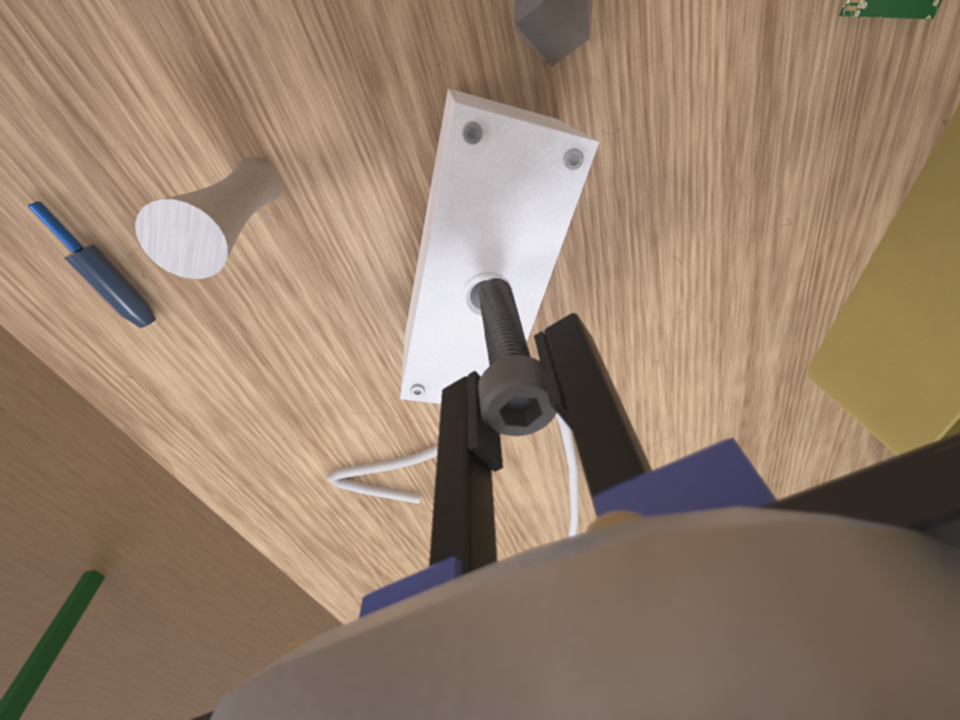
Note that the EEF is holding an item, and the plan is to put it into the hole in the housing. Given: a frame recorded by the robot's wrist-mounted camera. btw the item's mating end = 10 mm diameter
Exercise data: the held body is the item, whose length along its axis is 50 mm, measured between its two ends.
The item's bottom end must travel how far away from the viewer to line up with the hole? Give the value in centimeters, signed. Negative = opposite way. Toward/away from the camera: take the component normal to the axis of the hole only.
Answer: 0.6
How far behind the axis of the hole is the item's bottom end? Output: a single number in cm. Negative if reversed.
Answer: -0.6
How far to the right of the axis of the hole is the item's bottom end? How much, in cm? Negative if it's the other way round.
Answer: 0.3
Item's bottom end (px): [495, 292]
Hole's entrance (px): [487, 297]
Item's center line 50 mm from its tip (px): [520, 411]
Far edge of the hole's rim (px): [491, 312]
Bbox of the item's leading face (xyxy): [478, 277, 511, 306]
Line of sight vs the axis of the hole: 28.7°
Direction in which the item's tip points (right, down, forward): [-0.07, -0.58, 0.81]
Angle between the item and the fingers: 2.8°
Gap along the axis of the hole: 0.9 cm
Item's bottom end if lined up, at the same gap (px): [490, 311]
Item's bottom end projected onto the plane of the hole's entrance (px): [491, 279]
